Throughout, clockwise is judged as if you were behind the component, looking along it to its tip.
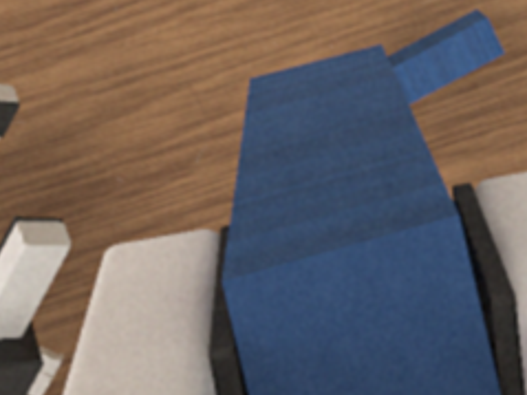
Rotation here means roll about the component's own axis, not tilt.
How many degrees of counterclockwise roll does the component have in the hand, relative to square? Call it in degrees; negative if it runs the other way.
5

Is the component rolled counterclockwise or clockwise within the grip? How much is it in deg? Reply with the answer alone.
5° counterclockwise

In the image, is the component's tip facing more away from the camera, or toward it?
Away
